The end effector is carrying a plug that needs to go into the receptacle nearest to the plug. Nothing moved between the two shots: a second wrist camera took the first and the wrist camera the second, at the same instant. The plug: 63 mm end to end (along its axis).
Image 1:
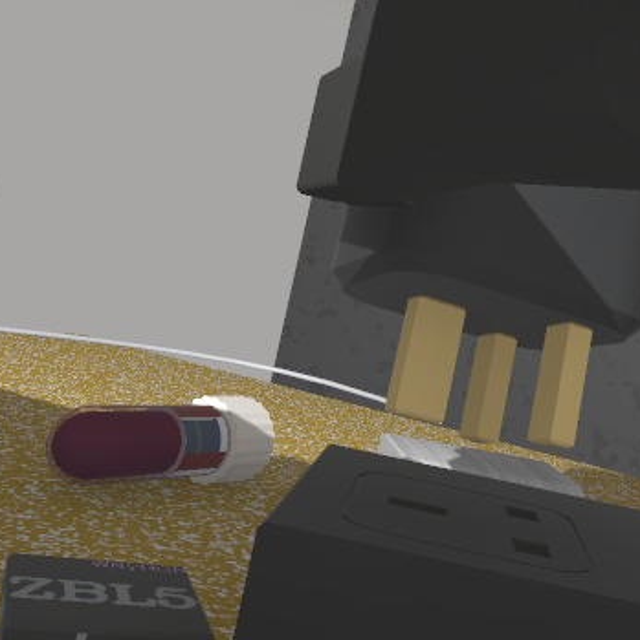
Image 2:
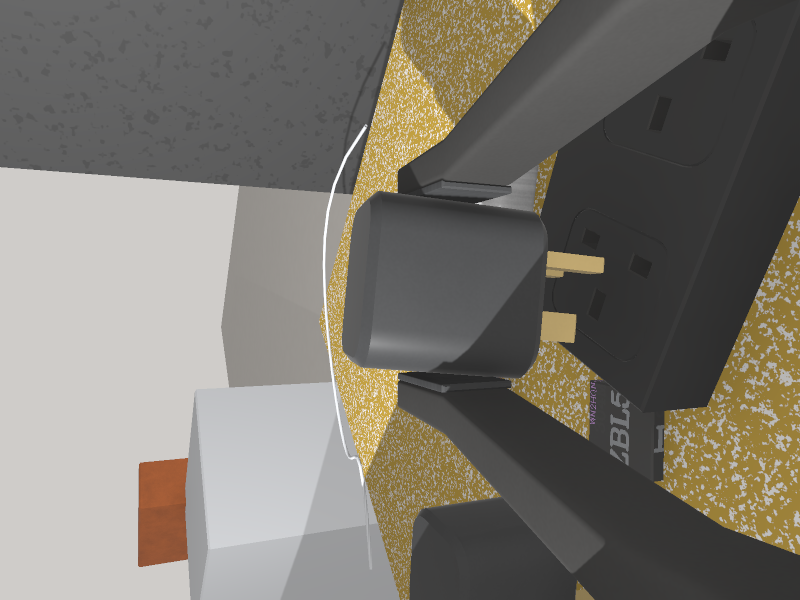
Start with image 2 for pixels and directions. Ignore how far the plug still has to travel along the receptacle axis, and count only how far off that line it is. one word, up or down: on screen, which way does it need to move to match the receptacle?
up
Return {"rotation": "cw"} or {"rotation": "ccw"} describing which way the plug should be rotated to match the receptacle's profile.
{"rotation": "cw"}
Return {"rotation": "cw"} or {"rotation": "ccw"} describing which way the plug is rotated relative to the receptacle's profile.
{"rotation": "ccw"}
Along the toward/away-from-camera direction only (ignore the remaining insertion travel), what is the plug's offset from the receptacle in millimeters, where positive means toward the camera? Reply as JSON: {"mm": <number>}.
{"mm": 4}
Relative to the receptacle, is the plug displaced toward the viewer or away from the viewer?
Toward the viewer
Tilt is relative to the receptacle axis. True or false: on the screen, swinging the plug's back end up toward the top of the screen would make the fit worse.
True
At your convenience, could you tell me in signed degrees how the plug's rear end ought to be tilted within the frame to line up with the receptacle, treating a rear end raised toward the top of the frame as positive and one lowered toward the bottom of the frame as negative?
-5°
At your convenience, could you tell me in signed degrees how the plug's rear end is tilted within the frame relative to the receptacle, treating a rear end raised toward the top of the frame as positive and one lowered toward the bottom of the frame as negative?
+5°
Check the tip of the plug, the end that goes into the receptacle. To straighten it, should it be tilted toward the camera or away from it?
Away from it
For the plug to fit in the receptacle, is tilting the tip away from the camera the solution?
Yes
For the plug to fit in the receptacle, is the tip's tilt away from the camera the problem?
No
